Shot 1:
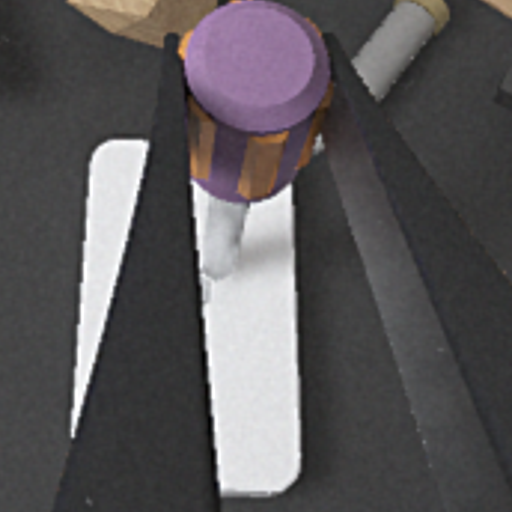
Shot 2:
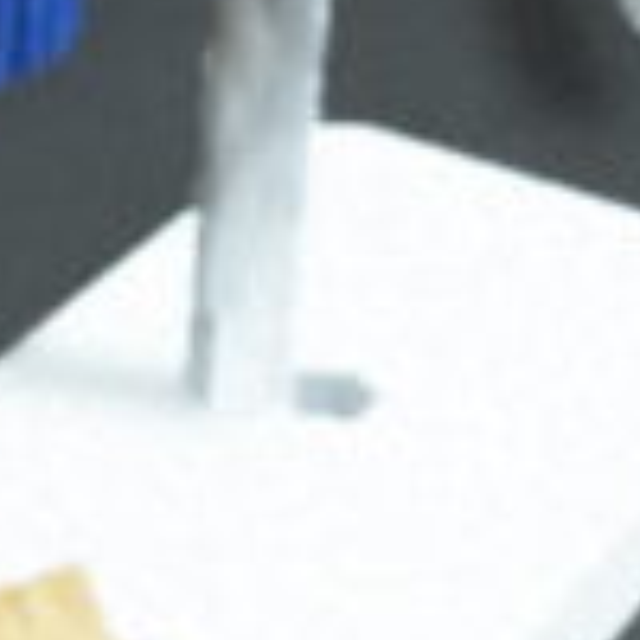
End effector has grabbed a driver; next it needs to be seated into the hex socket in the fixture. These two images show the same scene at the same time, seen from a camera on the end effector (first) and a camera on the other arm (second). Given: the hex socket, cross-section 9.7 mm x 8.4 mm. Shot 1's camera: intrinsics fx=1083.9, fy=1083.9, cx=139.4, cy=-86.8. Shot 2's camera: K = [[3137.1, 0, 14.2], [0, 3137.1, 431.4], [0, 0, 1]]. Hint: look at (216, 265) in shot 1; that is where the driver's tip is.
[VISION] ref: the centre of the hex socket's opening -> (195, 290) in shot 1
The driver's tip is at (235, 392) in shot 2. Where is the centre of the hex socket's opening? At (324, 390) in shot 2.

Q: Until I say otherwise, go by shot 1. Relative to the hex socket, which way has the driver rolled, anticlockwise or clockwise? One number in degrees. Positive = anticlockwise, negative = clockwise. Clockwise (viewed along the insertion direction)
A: 2
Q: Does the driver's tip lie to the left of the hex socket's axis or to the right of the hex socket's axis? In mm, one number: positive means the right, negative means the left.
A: 4
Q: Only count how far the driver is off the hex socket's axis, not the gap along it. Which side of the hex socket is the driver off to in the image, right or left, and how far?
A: Right, 4 mm
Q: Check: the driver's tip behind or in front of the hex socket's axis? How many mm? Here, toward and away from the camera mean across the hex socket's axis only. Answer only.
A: Behind, 7 mm
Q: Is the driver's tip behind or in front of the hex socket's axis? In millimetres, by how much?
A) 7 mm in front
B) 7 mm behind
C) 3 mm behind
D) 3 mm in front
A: B
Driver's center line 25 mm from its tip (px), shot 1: (222, 236)
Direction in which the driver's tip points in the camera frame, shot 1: [0.00, 0.55, 0.84]
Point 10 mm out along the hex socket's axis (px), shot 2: (334, 289)
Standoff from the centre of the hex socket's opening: 1 mm
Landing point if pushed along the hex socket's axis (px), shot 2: (234, 402)
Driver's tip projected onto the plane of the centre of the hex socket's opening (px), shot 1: (216, 266)
